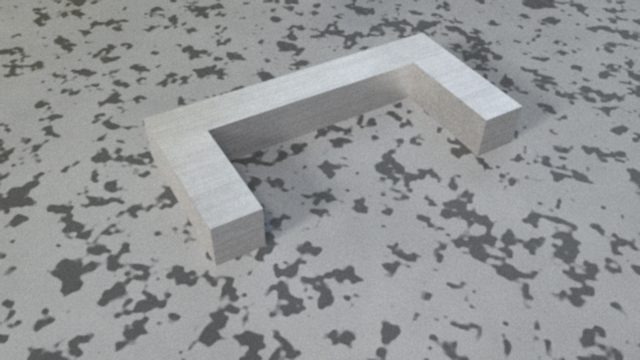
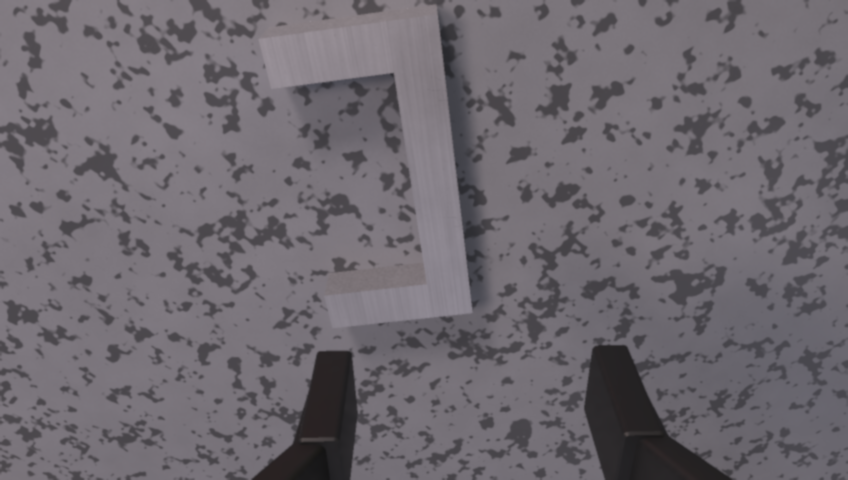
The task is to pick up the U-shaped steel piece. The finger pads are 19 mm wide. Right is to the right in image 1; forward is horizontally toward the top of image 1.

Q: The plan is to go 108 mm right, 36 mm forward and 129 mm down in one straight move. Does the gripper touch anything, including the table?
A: No.
